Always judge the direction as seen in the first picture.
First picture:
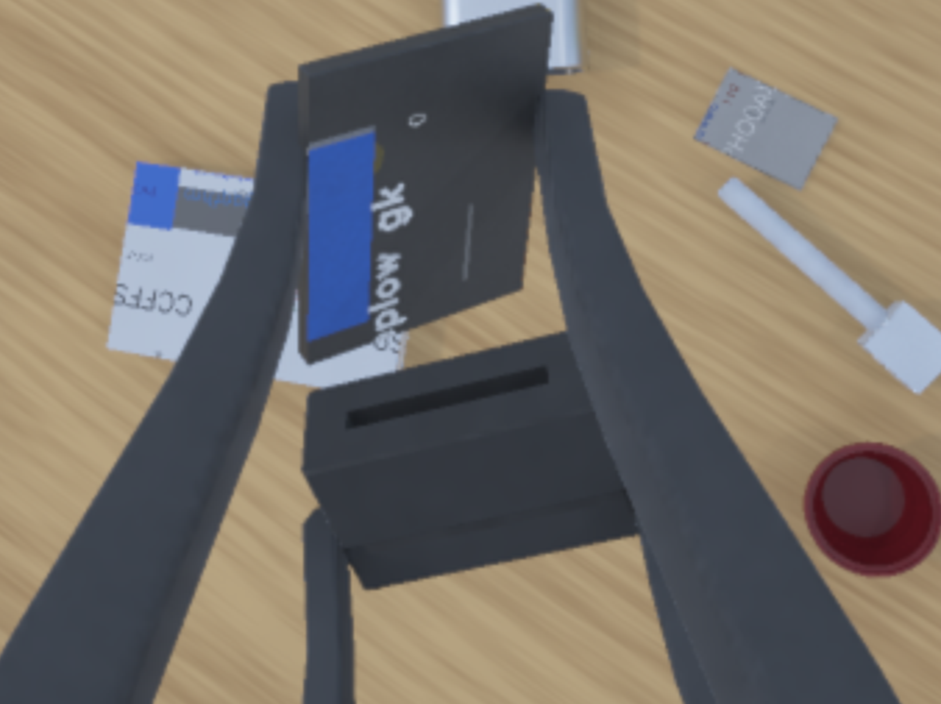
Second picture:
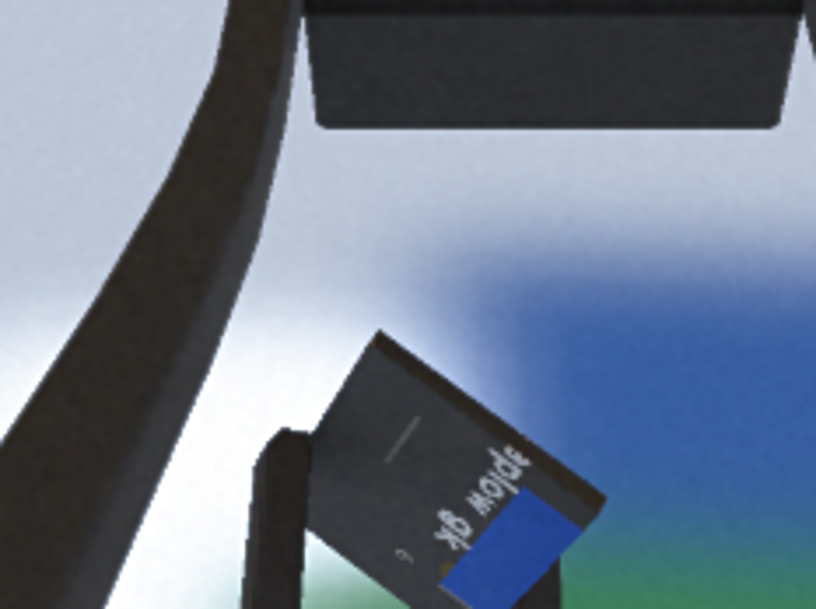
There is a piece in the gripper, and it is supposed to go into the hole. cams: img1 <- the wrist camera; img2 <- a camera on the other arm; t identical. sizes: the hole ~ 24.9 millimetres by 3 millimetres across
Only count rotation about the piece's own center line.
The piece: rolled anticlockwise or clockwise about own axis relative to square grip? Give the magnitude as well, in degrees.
30 degrees anticlockwise

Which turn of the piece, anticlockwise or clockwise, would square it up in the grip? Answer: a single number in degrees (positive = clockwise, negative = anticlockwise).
30

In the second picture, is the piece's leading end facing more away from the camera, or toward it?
toward
